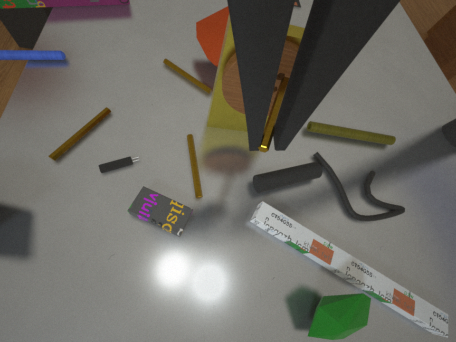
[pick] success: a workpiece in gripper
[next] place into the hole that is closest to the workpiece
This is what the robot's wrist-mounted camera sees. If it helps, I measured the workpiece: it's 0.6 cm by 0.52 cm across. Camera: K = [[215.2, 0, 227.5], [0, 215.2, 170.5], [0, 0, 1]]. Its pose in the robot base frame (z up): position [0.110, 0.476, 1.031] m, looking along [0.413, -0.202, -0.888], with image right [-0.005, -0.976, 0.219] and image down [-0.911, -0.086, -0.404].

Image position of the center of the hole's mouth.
(280, 76)

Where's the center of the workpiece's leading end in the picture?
(285, 80)

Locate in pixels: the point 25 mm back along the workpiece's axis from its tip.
(277, 105)

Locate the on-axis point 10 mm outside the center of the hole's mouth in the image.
(282, 87)

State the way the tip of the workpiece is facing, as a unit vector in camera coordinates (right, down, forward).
[0.33, -0.82, 0.47]

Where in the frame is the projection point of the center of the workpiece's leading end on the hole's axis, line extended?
(281, 80)

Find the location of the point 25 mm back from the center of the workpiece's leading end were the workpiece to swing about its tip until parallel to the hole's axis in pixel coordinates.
(290, 109)

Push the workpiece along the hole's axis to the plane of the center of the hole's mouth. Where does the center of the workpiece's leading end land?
(285, 76)

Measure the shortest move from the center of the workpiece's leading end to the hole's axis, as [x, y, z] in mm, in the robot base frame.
[0.0, 3.0, -1.1]

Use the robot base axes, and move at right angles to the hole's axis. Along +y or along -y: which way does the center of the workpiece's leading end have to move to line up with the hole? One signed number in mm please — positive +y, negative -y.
3

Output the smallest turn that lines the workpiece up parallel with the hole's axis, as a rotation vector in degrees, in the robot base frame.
[0, -1, 20]

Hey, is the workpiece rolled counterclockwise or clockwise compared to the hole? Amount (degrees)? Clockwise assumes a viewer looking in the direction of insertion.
Unclear from this view: somewhere between 12 deg clockwise and 23 deg counterclockwise. A closer look or another angle would help.

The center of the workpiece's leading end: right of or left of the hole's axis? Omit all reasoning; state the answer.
right

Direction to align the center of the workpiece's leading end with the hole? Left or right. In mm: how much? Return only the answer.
3 mm left

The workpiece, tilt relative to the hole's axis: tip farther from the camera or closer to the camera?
farther

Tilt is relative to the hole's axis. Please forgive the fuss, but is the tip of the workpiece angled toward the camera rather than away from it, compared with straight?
No

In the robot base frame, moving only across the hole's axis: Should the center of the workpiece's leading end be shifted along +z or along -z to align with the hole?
-z

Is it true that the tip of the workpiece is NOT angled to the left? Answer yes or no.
yes

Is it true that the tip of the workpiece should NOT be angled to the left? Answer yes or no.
no
